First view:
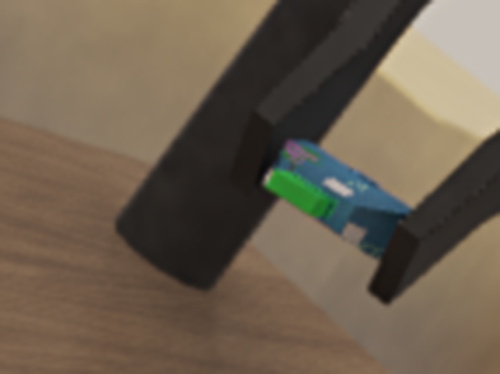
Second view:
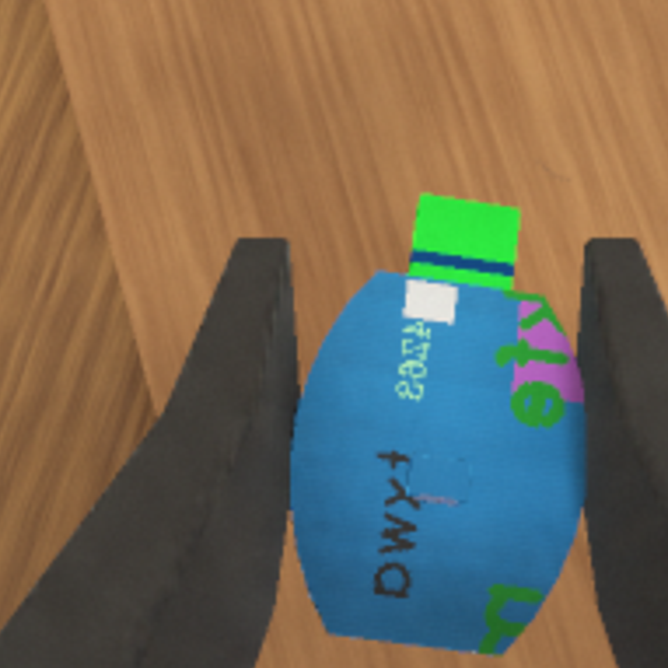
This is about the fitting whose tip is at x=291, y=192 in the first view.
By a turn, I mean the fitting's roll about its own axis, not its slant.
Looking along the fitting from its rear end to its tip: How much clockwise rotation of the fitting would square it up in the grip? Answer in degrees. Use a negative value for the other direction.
-5.7
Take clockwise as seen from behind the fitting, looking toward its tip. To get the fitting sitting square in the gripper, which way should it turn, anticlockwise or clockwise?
Anticlockwise
